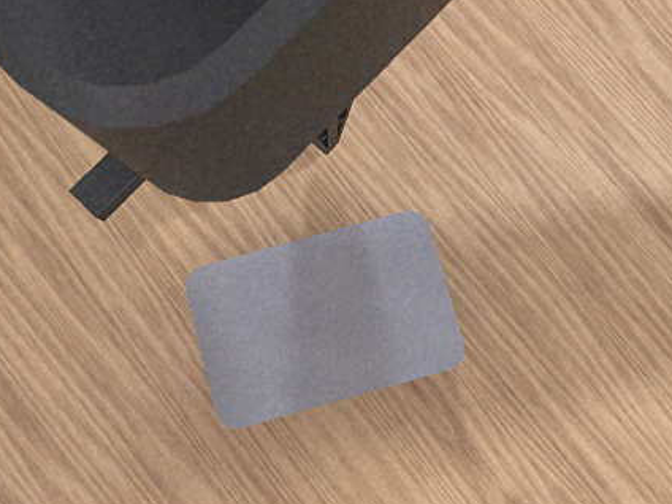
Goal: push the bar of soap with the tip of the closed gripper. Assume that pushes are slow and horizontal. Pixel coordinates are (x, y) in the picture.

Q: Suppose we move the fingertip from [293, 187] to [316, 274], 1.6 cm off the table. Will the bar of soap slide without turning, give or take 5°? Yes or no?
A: Yes

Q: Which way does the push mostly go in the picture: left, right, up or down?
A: down
